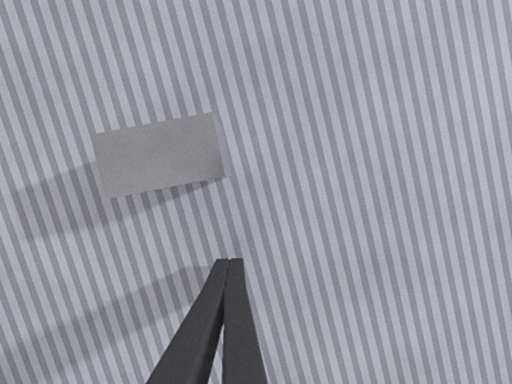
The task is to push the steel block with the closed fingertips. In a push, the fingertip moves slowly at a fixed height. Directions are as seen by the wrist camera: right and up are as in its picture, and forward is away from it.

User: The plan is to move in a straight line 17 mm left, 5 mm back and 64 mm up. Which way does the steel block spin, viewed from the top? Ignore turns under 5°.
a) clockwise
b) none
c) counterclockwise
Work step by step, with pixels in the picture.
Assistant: The push goes from (229, 272) to (195, 149).
In the picture, it goes mostly up.
The center of mass is at (172, 158). Projected to the push's height, it's at (177, 159).
The push's line passes right of the center of mass.
Pushing up, right of the center of mass, turns it counterclockwise.
Answer: c

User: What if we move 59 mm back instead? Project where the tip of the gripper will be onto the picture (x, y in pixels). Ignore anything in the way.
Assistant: (206, 344)

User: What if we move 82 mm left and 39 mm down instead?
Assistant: (74, 346)

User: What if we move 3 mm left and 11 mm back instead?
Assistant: (220, 279)

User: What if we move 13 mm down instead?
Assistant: (229, 296)
